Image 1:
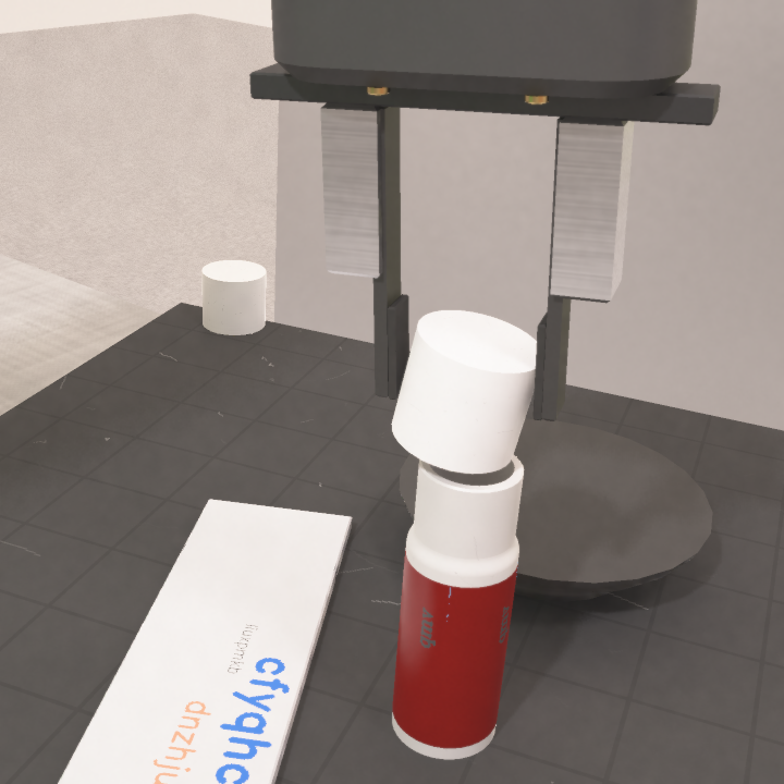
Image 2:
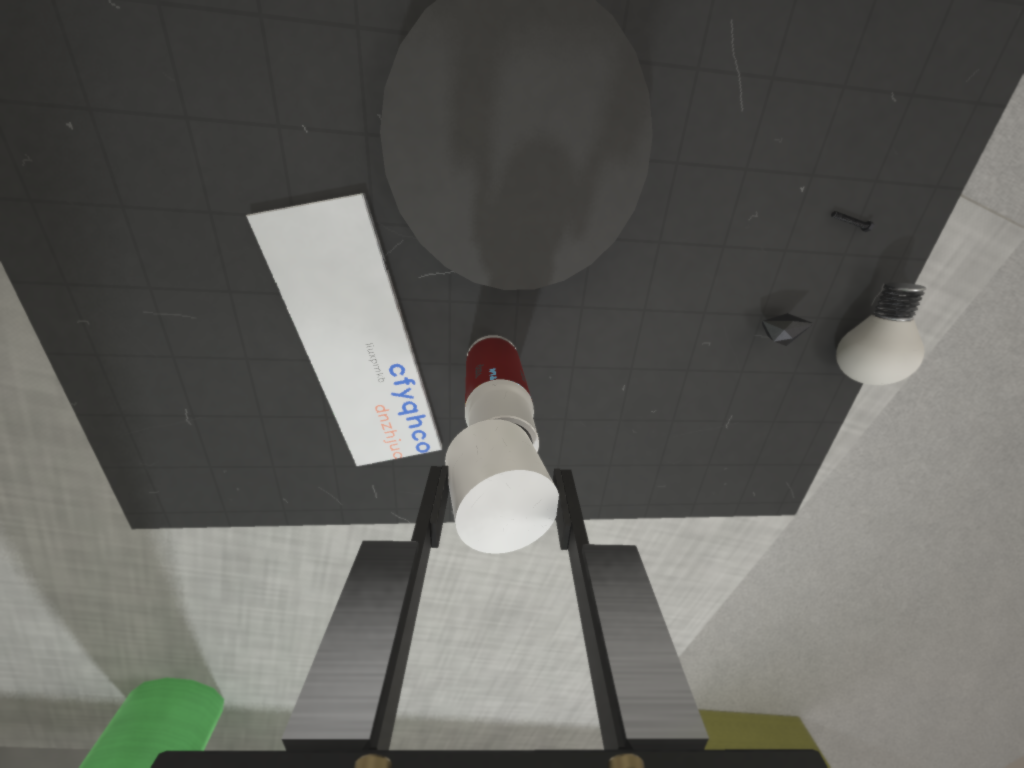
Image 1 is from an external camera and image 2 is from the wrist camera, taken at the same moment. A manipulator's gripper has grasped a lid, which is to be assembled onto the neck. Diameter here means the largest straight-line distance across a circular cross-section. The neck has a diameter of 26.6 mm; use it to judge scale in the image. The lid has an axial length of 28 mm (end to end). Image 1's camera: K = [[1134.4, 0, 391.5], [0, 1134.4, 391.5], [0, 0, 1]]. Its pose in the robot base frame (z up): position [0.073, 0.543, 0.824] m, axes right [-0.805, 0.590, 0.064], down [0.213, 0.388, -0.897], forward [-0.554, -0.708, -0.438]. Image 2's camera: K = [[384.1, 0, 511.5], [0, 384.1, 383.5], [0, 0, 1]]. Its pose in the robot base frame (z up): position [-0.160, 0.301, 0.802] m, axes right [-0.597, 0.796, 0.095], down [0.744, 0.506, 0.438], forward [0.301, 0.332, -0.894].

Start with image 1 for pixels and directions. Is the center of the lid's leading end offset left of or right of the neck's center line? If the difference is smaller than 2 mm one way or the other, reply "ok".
Left
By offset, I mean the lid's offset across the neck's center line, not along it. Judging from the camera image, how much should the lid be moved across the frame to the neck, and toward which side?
6 mm toward the right
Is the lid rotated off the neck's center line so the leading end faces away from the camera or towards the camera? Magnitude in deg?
Away, 2°
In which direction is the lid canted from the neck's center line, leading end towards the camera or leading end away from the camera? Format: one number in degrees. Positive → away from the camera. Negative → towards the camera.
2
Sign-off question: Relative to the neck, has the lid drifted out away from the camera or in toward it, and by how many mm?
Out away from the camera, 1 mm
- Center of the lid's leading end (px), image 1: (452, 438)
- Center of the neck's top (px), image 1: (471, 463)
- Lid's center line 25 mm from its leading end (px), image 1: (477, 352)
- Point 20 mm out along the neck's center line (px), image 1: (479, 392)
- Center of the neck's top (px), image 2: (503, 446)
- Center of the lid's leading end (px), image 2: (489, 457)
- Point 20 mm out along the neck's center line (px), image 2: (508, 482)
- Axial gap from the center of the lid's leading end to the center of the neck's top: 6 mm
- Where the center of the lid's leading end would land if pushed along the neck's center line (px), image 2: (488, 447)
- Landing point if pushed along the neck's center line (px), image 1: (450, 459)
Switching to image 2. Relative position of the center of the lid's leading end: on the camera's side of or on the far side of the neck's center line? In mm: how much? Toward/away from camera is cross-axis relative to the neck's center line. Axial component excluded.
0 mm
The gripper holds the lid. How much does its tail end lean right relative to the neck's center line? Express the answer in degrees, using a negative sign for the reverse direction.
9
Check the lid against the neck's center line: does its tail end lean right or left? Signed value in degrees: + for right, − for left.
9
